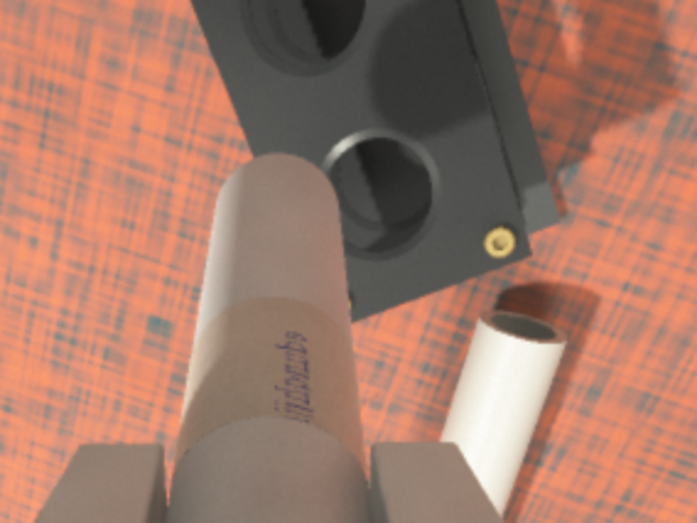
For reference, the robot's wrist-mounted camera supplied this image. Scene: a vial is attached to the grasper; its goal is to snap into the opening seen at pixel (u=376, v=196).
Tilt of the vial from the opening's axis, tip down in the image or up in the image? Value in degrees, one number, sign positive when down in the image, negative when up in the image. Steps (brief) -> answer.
Tip at (276, 215)
50 mm back along its center line: (273, 346)
If it were straight, that would be at (214, 289)
The difference has a component of 56.0 px down in the image
At about 7.09 px/mm, that's 56.0 / 7.09 = 7.9 mm
Its rear end leans asin(7.9 / 50) = 9° that way, so its tip points up in the image
Answer: -9
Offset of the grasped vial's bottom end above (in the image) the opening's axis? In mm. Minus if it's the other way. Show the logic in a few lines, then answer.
Tip at (276, 215), opening at (376, 196)
Gap along the axis ≈ 40.2 mm
Pushed straight in, it lands at (309, 177)
Its miss has a component of 16.8 px up in the image
Scale that way ≈ 4.93 px/mm
Offset = 16.8 / 4.93 = 3.4 mm
Answer: 3.4
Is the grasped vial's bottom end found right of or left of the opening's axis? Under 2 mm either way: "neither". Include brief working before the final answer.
Tip at (276, 215), opening at (376, 196)
Gap along the axis ≈ 40.2 mm
Pushed straight in, it lands at (309, 177)
Its miss has a component of 68.4 px left
Scale that way ≈ 4.67 px/mm
Offset = 68.4 / 4.67 = 14.6 mm
Answer: Left
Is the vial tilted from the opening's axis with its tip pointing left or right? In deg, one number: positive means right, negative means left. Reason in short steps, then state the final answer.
Tip at (276, 215)
50 mm back along its center line: (273, 346)
If it were straight, that would be at (214, 289)
The difference has a component of 57.7 px right
At about 7.06 px/mm, that's 57.7 / 7.06 = 8.2 mm
Its rear end leans asin(8.2 / 50) = 9° that way, so its tip points left
Answer: -9
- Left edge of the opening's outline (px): (322, 194)
